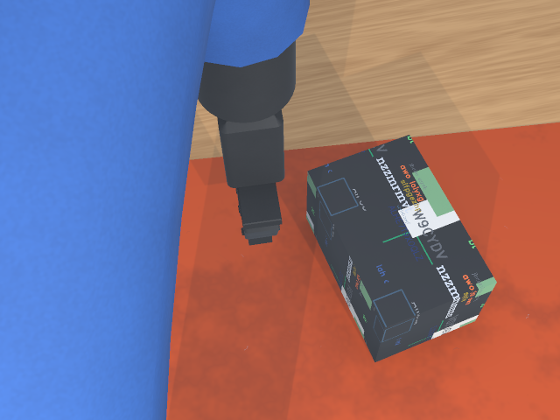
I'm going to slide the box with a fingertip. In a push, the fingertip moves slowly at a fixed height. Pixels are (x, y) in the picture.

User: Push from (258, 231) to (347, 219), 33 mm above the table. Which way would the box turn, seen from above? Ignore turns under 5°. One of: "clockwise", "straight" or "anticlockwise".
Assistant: clockwise
